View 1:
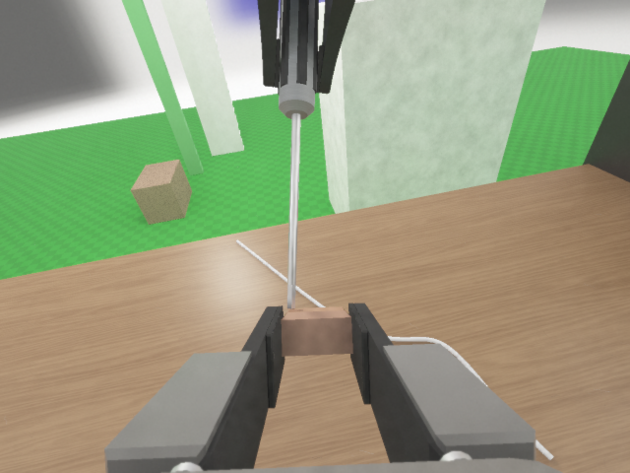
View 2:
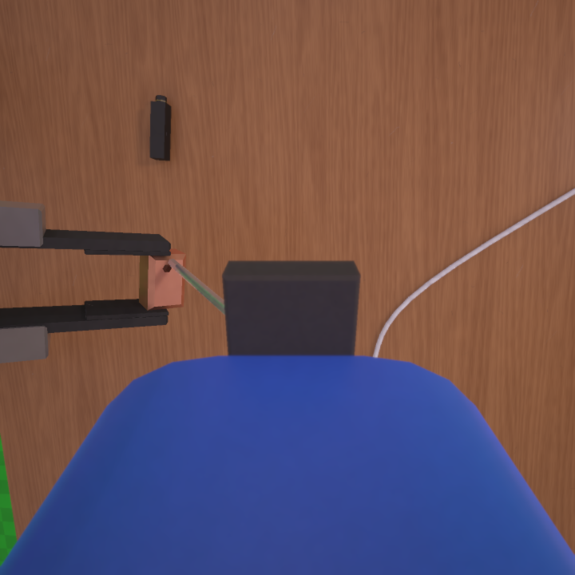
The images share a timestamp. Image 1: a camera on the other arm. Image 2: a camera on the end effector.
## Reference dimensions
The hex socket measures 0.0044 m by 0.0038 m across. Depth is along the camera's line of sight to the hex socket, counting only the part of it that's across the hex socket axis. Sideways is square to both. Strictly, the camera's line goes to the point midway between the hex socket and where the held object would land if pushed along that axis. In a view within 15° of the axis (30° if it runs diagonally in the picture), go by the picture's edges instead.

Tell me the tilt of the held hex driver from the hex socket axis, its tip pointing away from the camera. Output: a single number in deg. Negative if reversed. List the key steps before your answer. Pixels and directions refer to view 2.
Tip at (171, 262)
50 mm back along its center line: (214, 298)
If it were straight, that would be at (220, 290)
The difference has a component of 0.9 px towards the camera
At about 2.33 px/mm, that's 0.9 / 2.33 = 0.4 mm
Its tail end leans asin(0.4 / 50) = 0° that way
Final answer: 0
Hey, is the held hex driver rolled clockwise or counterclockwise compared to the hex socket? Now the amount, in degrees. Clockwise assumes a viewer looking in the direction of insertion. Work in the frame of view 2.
Unclear from this view: probably between 3° counterclockwise and 34° counterclockwise. I'd look again from closer, or from another side.
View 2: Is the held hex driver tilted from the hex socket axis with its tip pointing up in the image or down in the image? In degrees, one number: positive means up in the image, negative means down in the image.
4
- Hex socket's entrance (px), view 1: (298, 310)
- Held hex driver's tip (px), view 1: (291, 308)
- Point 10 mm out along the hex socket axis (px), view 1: (297, 285)
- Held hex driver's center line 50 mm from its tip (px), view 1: (294, 190)
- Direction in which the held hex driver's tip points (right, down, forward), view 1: [-0.02, 1.00, -0.06]
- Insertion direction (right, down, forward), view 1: [0.04, 0.99, -0.11]
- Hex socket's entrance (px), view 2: (167, 268)
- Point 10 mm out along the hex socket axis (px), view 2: (175, 273)
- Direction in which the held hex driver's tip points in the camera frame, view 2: [-0.55, -0.32, 0.77]
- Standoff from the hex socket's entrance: 0.7 mm
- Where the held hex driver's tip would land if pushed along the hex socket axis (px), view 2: (171, 261)
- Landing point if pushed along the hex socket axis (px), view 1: (291, 310)
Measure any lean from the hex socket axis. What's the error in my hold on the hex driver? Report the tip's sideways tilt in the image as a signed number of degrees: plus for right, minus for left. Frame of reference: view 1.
-3°
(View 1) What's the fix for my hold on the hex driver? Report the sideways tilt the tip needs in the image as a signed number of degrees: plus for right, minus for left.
3°
